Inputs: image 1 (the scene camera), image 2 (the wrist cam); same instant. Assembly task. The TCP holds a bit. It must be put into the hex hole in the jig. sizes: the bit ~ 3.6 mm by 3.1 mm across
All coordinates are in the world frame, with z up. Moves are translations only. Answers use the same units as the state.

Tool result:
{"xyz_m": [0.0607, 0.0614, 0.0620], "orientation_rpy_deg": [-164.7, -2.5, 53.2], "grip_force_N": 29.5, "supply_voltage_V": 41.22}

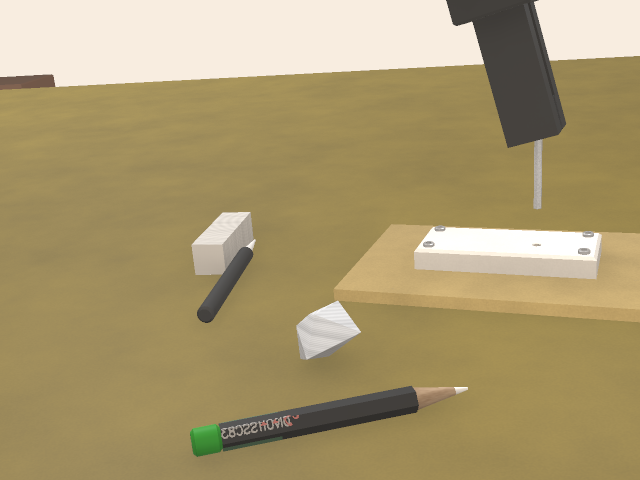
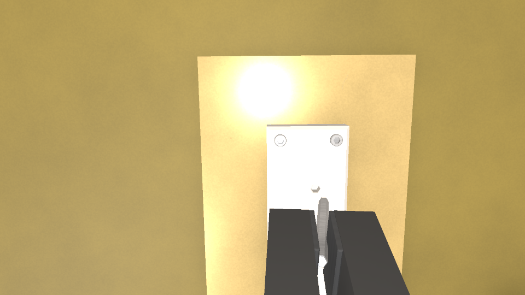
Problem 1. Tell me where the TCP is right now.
[0.0607, 0.0614, 0.0620]
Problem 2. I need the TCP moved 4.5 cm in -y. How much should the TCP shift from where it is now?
[0.0000, -0.0450, 0.0000]
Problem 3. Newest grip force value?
29.5 N
